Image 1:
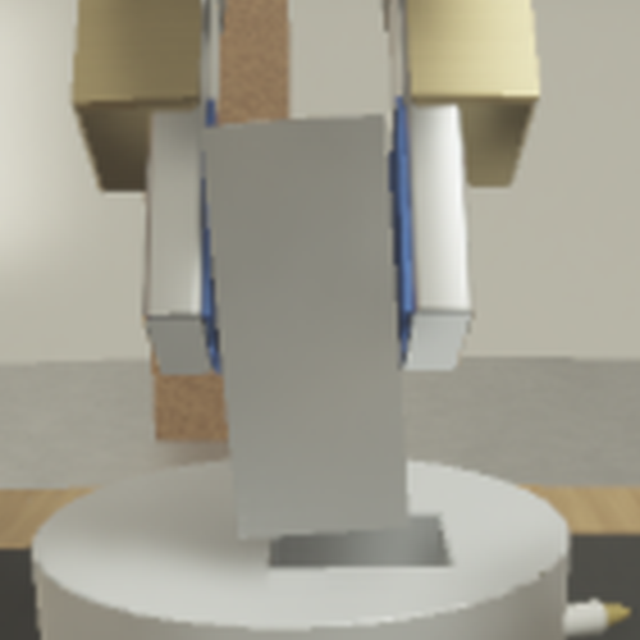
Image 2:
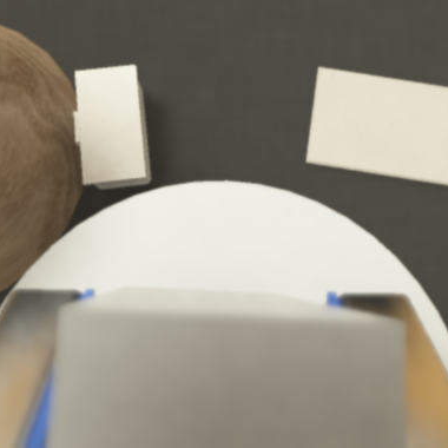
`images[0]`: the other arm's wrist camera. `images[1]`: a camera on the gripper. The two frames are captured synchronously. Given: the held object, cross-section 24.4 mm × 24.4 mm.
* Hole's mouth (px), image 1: [360, 537]
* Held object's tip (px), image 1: [325, 507]
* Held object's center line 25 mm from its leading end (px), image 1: [312, 344]
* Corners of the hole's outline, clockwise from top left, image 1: [278, 513], [438, 511], [451, 565], [271, 567]
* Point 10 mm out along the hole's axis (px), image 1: [359, 475]
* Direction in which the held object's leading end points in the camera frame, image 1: [0.07, 0.92, 0.39]
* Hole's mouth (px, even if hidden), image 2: [164, 391]
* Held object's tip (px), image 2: [195, 368]
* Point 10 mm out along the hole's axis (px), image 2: [159, 404]
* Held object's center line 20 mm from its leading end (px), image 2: [201, 393]
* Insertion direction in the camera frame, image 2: [-0.02, 0.22, 0.97]
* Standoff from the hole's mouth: 6 mm
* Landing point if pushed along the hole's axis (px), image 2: [196, 362]
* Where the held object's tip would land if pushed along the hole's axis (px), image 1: [326, 547]
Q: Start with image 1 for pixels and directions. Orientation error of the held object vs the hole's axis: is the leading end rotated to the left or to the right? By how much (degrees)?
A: Right, 3.5 degrees
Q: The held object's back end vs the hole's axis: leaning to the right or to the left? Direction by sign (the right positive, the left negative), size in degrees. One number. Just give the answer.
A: -3.5
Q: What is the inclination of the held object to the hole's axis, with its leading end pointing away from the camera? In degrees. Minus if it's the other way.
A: +0.2
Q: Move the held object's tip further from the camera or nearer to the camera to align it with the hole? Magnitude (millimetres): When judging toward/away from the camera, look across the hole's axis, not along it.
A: Further, 5 mm
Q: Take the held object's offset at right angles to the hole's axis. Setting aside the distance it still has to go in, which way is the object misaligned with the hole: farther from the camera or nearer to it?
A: Nearer
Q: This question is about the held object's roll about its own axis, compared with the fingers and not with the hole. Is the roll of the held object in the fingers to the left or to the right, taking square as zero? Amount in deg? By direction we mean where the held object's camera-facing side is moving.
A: Left, 2.0 degrees
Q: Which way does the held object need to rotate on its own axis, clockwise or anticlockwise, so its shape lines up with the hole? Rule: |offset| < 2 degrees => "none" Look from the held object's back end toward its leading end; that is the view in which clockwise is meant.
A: none
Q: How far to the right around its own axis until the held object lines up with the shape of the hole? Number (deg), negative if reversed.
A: +0.7
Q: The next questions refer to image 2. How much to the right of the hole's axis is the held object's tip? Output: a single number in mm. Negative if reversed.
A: +5
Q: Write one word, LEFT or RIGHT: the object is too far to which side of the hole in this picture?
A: RIGHT
